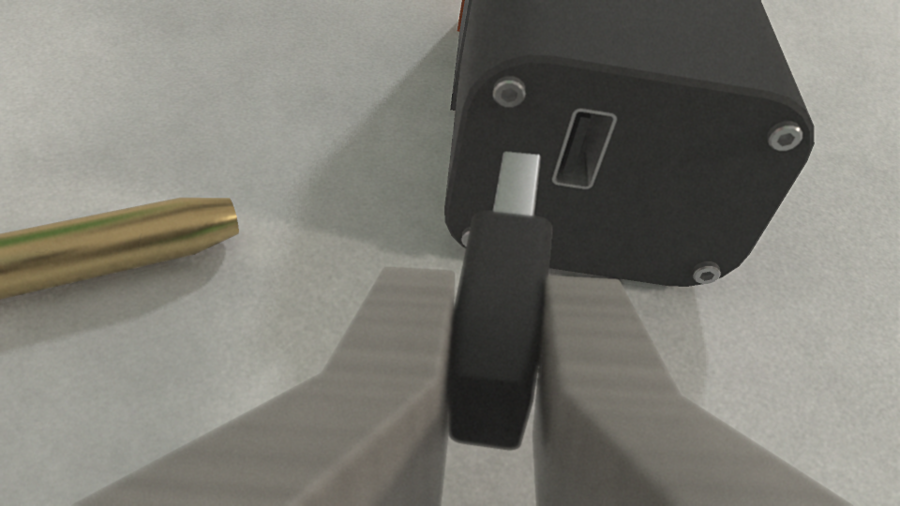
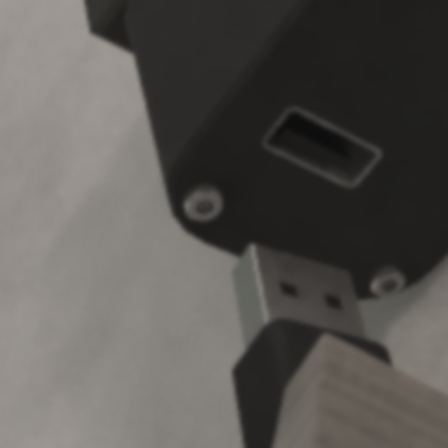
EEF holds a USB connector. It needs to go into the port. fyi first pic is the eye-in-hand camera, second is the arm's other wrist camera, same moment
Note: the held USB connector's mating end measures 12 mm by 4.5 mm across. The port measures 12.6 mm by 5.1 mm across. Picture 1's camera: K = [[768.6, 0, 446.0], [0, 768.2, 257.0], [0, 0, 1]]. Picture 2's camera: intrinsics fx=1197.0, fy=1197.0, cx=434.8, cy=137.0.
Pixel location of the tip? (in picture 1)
(518, 190)
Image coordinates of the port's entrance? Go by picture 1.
(583, 150)
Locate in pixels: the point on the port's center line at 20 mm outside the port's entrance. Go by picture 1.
(591, 254)
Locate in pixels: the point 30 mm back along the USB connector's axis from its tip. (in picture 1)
(491, 381)
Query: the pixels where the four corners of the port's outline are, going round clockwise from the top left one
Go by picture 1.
(576, 110), (614, 116), (588, 187), (554, 181)
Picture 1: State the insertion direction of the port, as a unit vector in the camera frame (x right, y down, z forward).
[0.07, -0.72, 0.69]
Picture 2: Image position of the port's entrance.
(323, 148)
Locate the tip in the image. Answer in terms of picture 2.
(291, 270)
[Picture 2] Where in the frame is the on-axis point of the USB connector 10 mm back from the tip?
(307, 342)
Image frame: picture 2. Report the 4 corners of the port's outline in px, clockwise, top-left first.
(291, 108), (379, 153), (352, 185), (263, 143)
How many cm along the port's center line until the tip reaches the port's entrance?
1.14 cm
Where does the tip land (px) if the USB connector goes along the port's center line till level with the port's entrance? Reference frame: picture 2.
(268, 204)
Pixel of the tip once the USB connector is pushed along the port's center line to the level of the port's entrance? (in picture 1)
(519, 135)
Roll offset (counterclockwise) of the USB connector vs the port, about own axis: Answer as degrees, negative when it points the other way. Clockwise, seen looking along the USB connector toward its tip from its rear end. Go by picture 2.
8
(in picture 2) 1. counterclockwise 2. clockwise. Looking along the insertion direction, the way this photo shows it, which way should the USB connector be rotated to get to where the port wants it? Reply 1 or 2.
2
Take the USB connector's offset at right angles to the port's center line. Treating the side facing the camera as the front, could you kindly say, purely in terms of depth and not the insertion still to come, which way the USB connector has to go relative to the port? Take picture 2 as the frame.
Toward the front
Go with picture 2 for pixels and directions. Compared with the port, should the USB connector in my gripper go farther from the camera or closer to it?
It should go closer to the camera.
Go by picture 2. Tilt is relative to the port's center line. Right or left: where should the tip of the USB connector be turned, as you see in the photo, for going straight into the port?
left
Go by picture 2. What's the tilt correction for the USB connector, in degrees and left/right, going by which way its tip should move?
5° left
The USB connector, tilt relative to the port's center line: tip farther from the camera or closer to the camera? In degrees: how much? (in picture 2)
closer, 2°
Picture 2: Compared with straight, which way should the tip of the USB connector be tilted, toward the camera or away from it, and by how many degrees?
Away from the camera, 2°
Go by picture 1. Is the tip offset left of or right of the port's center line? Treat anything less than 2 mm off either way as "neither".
left
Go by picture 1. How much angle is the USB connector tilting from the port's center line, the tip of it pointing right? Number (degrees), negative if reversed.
5
